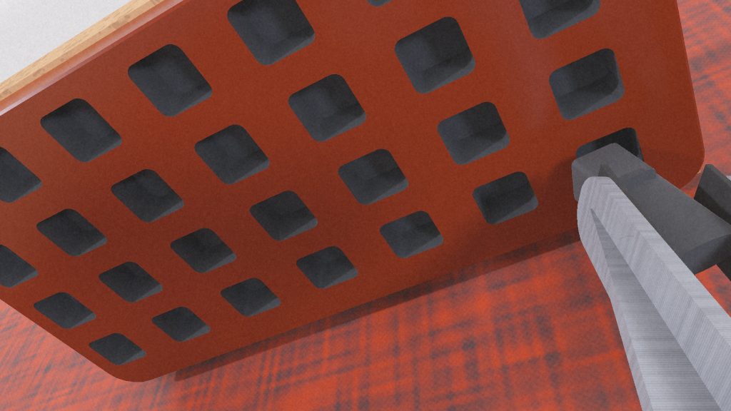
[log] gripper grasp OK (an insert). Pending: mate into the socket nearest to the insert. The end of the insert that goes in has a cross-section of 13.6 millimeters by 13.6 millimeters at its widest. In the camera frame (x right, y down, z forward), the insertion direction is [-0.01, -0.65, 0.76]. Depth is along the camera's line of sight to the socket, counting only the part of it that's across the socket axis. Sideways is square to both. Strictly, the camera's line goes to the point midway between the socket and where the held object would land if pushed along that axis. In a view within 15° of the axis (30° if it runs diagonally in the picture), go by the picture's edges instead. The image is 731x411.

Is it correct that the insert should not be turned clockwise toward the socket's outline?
Yes
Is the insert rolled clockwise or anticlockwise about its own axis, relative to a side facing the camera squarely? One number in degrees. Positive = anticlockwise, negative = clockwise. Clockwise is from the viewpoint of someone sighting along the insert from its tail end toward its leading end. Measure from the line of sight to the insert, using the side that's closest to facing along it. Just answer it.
-35
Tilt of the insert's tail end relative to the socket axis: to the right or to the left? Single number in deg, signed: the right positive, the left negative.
17
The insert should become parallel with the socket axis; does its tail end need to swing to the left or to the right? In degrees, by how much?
left, 17°
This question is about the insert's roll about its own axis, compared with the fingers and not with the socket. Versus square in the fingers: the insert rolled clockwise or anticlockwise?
anticlockwise
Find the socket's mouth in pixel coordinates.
(610, 158)
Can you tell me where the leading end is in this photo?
(594, 171)
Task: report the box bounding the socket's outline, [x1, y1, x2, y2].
[573, 124, 646, 189]
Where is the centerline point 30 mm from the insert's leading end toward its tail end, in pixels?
(675, 235)
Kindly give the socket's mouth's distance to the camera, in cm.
16.6 cm
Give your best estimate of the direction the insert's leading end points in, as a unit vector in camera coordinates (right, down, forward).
[-0.28, -0.53, 0.80]
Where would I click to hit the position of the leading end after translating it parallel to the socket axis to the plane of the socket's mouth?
(591, 164)
